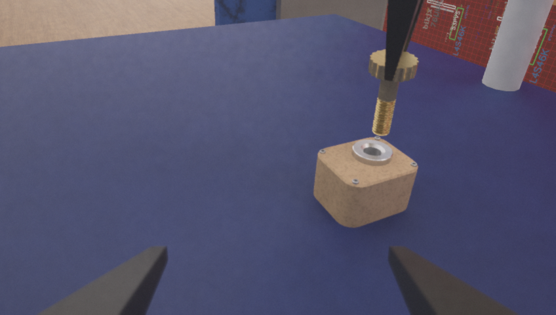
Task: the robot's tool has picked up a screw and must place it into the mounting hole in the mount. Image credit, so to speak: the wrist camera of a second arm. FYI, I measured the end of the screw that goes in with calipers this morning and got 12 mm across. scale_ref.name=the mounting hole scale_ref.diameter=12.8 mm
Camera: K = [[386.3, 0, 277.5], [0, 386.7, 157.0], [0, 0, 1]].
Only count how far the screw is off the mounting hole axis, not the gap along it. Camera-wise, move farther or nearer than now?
Nearer

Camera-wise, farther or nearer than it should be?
Farther

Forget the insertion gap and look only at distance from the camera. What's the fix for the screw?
Move it toward the camera.

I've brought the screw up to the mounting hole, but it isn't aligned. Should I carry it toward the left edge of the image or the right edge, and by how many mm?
The left edge, 2.7 mm

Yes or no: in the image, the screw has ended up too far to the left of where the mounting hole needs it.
No

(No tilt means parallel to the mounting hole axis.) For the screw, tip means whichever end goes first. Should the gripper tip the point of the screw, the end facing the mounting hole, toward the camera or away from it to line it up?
Toward the camera
